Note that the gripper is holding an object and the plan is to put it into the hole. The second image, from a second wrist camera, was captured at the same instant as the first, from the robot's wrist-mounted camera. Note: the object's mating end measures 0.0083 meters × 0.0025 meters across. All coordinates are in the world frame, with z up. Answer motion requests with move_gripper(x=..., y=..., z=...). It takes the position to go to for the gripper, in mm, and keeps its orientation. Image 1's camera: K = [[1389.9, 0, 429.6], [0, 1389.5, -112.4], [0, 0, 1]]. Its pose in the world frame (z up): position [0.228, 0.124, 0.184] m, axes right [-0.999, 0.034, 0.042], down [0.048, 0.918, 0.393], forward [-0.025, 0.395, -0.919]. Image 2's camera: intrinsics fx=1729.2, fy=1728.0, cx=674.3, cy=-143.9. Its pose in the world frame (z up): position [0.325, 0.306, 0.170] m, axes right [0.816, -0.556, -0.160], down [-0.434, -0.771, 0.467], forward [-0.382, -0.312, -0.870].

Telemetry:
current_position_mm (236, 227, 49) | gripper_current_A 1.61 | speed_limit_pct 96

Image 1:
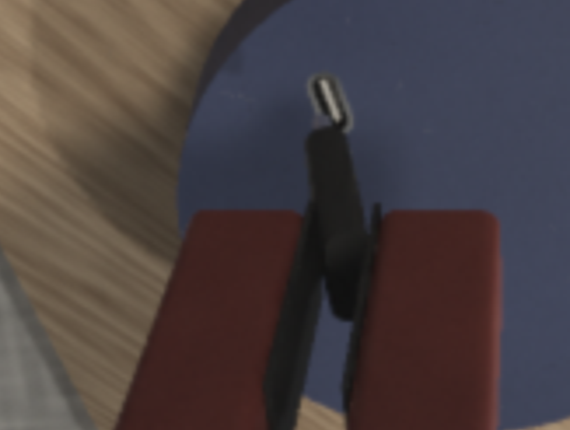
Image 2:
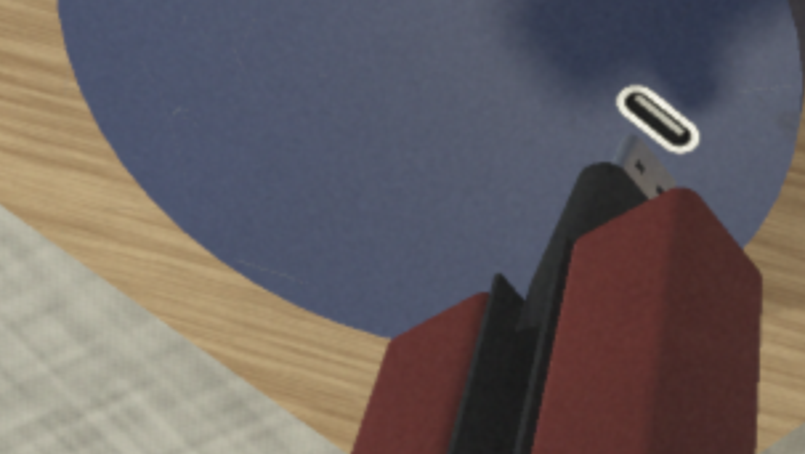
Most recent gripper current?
1.61 A
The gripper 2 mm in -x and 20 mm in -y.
move_gripper(x=234, y=207, z=49)
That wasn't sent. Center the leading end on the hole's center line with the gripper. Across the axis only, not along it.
move_gripper(x=235, y=227, z=49)
